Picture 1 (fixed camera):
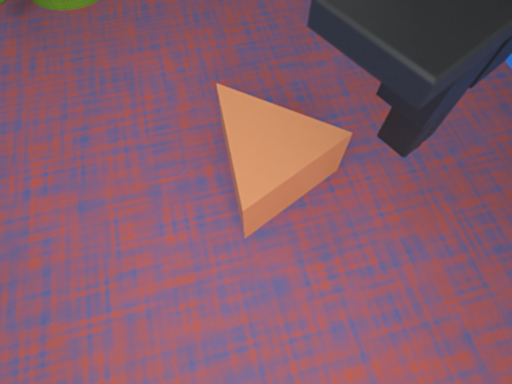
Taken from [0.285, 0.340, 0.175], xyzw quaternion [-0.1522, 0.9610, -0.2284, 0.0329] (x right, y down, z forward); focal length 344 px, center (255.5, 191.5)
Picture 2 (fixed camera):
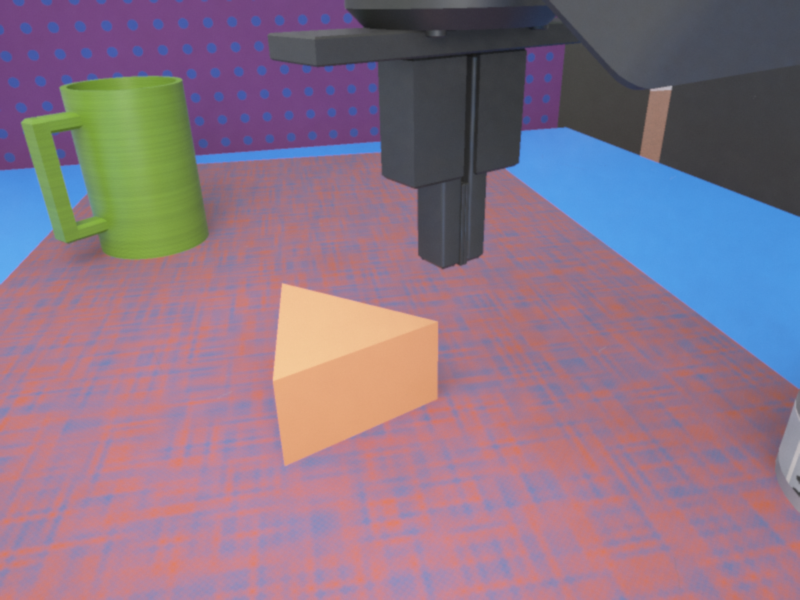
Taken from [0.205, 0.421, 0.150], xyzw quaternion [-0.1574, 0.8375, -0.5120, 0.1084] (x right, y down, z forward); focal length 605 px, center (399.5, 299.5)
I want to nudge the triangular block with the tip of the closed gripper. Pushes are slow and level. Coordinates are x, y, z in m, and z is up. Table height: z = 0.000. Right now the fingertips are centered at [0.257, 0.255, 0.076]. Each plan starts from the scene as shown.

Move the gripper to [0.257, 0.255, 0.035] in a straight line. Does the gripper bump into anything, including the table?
No

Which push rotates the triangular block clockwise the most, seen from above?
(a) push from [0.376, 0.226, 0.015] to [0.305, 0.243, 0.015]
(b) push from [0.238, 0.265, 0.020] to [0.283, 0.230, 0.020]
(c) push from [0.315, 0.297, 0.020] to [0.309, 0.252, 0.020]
(a)

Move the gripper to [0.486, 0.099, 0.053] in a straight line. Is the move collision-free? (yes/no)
no

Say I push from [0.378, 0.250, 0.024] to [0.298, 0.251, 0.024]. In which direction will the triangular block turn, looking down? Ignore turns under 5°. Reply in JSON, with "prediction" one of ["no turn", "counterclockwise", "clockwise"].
{"prediction": "counterclockwise"}

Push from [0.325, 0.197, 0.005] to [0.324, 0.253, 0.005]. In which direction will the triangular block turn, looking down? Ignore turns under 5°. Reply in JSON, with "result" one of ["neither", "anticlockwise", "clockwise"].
{"result": "anticlockwise"}

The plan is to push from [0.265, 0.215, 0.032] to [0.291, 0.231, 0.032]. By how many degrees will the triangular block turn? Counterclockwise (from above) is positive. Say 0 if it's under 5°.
-20

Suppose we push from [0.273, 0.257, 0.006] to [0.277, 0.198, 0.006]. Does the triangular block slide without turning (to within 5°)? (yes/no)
no
